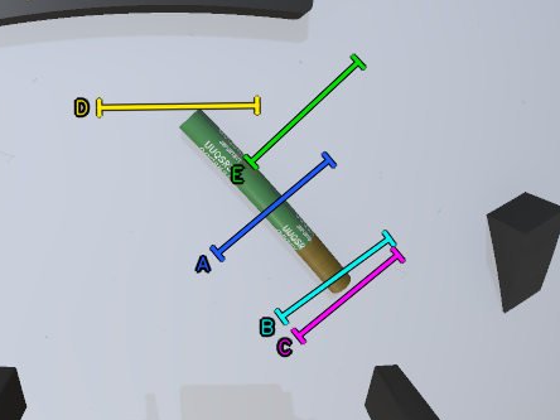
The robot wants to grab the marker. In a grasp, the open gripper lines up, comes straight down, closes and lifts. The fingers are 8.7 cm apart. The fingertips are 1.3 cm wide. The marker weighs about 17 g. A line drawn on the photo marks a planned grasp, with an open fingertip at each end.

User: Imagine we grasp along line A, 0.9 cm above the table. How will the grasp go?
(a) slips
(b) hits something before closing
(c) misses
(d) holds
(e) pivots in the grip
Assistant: d
